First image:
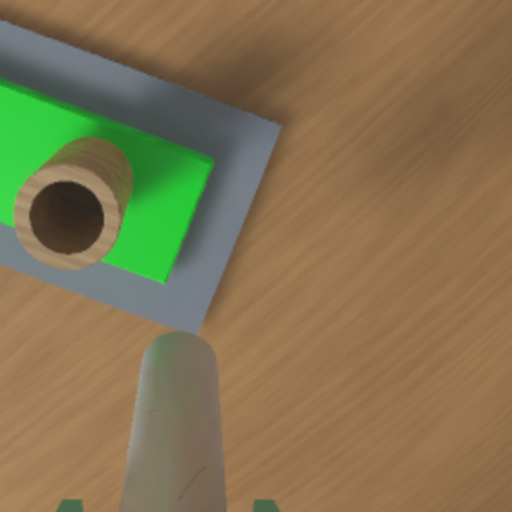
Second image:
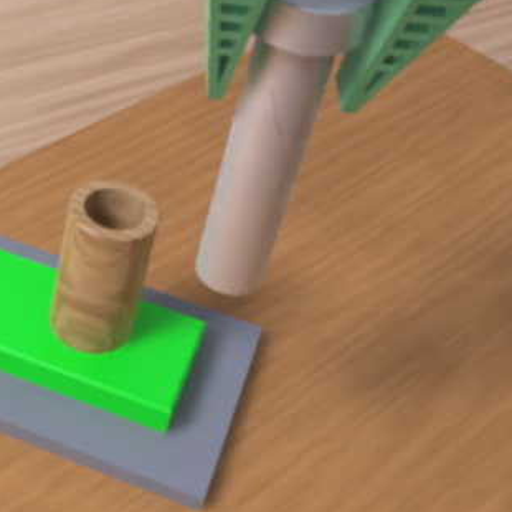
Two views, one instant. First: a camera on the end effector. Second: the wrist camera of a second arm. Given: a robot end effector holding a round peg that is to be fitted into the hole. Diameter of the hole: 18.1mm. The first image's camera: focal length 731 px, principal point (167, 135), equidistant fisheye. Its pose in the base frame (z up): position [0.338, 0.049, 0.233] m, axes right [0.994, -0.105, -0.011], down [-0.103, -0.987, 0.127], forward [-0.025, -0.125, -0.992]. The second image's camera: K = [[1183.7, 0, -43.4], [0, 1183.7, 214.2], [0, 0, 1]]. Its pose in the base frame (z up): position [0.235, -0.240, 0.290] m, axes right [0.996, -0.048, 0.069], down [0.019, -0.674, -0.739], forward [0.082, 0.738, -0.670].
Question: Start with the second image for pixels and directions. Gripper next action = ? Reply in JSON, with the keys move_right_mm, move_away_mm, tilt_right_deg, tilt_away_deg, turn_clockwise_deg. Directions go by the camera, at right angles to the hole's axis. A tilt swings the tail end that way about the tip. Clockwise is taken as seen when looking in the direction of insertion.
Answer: {"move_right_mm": -34.1, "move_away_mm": 25.3, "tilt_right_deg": 1, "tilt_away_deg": 1, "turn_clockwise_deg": 0}
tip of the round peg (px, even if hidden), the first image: (179, 361)
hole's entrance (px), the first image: (66, 218)
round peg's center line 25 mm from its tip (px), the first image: (177, 414)
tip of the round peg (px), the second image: (227, 275)
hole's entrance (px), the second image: (114, 208)
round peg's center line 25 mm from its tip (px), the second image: (248, 206)
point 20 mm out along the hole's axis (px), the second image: (126, 155)
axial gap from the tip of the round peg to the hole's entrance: 9 mm
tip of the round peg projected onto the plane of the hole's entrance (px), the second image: (220, 299)
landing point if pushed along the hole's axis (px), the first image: (179, 346)
